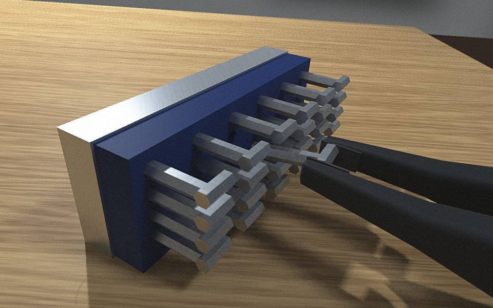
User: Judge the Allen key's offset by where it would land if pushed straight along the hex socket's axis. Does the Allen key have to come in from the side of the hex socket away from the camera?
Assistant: No
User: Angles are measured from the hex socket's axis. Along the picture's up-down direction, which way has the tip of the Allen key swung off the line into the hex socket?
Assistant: Downward
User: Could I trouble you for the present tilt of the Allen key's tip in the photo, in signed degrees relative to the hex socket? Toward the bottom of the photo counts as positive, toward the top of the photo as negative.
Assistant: +8°
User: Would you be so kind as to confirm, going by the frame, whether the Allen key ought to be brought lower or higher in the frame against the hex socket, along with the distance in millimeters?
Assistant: Higher, 2.0 mm
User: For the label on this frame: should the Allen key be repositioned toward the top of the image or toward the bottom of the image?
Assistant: Top
